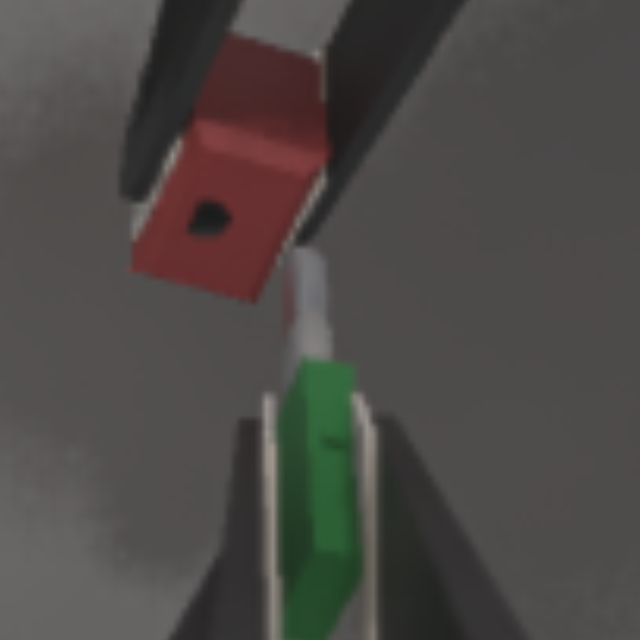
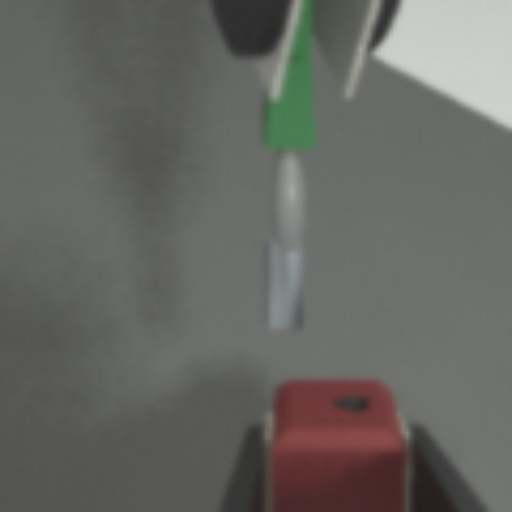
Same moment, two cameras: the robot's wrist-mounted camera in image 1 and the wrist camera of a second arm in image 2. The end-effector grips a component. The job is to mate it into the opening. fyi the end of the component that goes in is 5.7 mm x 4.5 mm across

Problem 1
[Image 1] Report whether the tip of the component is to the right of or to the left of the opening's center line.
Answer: right

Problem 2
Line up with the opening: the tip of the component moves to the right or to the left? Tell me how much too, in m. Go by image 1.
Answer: left, 0.0107 m

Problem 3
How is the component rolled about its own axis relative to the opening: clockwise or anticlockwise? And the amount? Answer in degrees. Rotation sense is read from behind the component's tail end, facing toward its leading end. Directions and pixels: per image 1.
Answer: Hard to tell from this view: probably between 23° clockwise and 16° anticlockwise. I'd look again from closer, or from another side.

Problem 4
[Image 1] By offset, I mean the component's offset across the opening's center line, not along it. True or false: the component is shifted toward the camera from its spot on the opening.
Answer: True

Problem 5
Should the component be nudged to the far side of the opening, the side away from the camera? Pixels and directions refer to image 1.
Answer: Yes
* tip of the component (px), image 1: (301, 266)
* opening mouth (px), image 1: (205, 219)
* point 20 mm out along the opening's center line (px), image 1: (204, 337)
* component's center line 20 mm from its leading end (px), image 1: (308, 397)
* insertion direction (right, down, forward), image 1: [-0.02, -0.72, 0.70]
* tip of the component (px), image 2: (288, 324)
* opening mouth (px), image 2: (355, 403)
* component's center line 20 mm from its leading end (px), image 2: (287, 157)
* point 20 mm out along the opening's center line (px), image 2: (358, 252)
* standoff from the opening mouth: 0.0126 m
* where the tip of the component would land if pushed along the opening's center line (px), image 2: (288, 422)
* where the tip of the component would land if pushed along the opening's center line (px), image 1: (297, 194)

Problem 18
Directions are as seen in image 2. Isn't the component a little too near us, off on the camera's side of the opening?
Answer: Yes

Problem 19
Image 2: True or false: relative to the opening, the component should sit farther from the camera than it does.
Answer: True

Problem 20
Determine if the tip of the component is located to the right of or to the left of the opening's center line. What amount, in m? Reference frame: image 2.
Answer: left, 0.0086 m
